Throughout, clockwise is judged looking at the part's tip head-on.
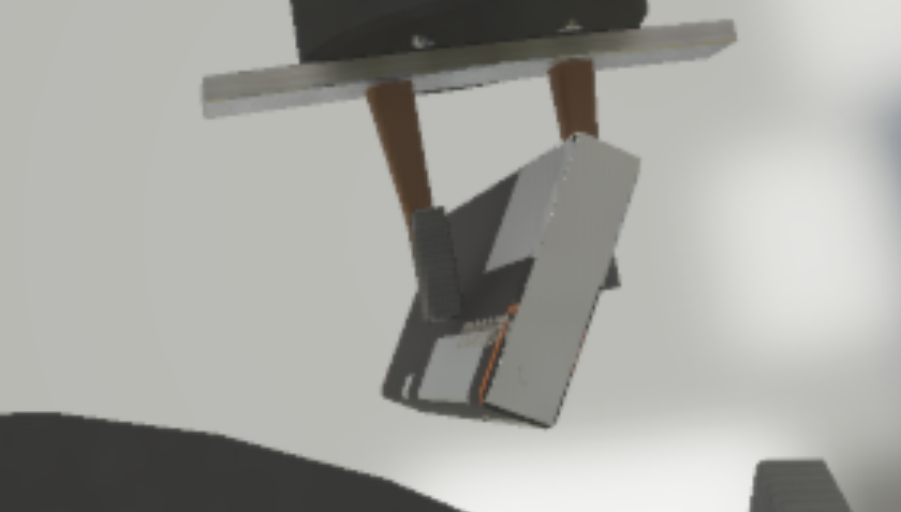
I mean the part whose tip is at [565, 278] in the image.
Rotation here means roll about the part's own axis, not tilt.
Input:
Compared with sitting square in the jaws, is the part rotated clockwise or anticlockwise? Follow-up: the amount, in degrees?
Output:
clockwise, 30.9 deg
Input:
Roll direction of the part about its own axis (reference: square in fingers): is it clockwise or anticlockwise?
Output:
clockwise
